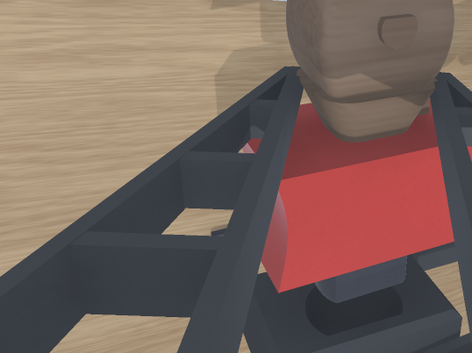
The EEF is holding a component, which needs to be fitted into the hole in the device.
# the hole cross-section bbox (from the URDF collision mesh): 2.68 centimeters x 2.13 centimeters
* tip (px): [359, 277]
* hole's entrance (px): [354, 305]
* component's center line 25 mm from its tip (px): [362, 201]
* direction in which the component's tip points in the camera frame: [-0.04, 0.90, 0.44]
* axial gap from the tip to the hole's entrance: 5.3 mm
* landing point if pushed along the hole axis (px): [358, 292]
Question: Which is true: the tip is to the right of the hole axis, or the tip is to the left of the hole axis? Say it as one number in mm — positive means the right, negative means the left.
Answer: 1.1
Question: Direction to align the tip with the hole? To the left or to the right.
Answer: left
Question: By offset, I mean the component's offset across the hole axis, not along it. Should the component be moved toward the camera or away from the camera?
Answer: toward the camera
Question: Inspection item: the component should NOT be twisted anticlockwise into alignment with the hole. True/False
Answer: True
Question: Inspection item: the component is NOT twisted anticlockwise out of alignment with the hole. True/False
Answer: False
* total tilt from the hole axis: 0.0°
